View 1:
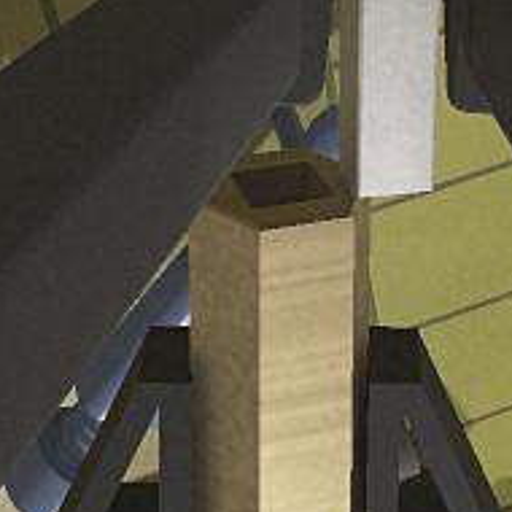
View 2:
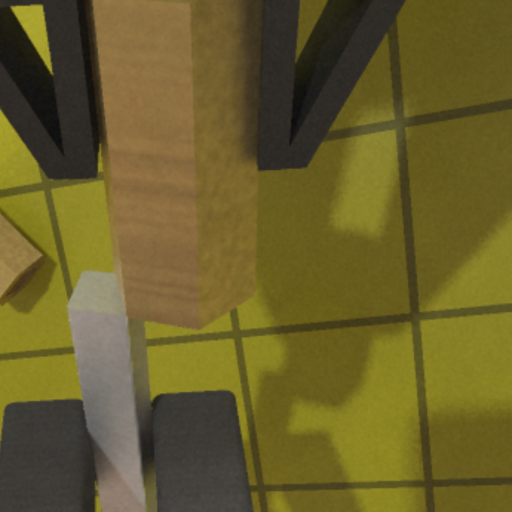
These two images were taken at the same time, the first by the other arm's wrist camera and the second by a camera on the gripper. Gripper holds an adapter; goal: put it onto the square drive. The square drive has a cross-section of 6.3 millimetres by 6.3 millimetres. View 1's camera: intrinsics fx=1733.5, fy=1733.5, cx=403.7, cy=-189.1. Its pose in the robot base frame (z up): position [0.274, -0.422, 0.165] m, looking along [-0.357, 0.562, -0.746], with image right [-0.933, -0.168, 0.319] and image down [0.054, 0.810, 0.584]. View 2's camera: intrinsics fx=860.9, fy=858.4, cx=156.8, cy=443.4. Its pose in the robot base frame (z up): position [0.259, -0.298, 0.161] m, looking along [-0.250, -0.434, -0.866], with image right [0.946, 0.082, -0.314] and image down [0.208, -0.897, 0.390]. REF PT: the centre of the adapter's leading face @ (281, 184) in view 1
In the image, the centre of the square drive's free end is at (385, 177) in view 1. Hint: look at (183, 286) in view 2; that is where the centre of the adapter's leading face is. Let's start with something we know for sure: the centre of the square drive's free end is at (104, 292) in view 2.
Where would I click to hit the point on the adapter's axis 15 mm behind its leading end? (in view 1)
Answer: (281, 358)
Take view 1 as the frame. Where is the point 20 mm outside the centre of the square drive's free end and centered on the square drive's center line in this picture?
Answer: (379, 409)
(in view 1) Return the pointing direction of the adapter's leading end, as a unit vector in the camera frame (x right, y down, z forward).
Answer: [0.02, -0.97, -0.23]
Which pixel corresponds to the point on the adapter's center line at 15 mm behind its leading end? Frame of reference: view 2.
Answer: (177, 149)
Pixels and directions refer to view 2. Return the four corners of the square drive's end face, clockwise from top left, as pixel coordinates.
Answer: (83, 270), (141, 276), (126, 315), (65, 308)
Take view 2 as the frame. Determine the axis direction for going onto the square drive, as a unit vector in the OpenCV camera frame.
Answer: [0.05, 0.66, 0.75]
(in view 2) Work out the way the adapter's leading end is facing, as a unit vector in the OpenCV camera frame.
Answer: [0.06, 0.68, 0.73]
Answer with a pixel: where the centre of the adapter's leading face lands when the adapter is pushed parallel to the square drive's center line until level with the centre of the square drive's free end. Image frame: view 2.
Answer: (183, 290)
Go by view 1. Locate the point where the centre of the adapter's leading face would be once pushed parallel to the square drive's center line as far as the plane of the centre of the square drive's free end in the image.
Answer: (281, 178)
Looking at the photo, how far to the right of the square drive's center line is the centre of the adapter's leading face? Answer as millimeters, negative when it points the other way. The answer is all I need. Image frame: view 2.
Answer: 8.0
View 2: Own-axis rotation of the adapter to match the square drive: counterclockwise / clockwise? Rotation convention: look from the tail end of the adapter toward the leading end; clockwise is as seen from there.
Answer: counterclockwise
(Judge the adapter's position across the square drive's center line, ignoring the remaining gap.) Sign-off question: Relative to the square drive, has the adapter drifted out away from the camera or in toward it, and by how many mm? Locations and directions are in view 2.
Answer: In toward the camera, 0.8 mm
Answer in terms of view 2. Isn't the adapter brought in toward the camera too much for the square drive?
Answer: Yes
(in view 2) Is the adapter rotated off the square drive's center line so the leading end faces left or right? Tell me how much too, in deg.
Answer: 0°
